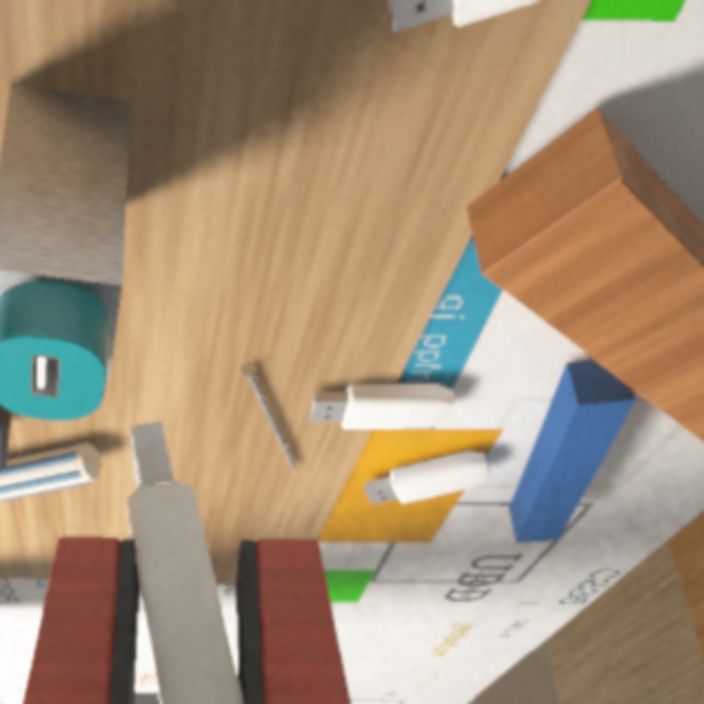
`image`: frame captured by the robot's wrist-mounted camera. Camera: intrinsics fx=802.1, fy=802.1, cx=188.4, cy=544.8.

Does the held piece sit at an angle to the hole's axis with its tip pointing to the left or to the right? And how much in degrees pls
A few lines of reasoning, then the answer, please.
Tip at (147, 448)
30 mm back along its center line: (185, 635)
If it were straight, that would be at (143, 645)
The difference has a component of 39.6 px to the right
At about 7.79 px/mm, that's 39.6 / 7.79 = 5.1 mm
Its tail end leans asin(5.1 / 30) = 10° that way, so its tip points to the left
Final answer: 10 degrees left
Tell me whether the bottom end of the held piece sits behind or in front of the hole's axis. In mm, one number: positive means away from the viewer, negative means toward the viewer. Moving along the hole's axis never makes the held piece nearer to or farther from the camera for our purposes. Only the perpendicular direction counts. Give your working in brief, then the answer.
Tip at (147, 448), hole at (45, 376)
Gap along the axis ≈ 39.5 mm
Pushed straight in, it lands at (151, 249)
Its miss has a component of 135.5 px toward the viewer
Scale that way ≈ 3.73 px/mm
Offset = 135.5 / 3.73 = 36.3 mm
Final answer: -36.3
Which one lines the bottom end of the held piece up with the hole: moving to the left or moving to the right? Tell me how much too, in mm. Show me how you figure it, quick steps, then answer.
Tip at (147, 448), hole at (45, 376)
Gap along the axis ≈ 39.5 mm
Pushed straight in, it lands at (151, 249)
Its miss has a component of 97.2 px to the right
Scale that way ≈ 5.44 px/mm
Offset = 97.2 / 5.44 = 17.9 mm
Final answer: 17.9 mm left
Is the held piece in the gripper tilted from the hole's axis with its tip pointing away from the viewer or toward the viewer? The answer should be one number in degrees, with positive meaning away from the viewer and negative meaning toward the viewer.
5
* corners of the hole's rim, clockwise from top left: (33, 356), (58, 358), (56, 396), (33, 393)
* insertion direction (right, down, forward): [-0.01, -0.90, 0.45]
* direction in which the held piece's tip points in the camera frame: [-0.19, -0.85, 0.49]
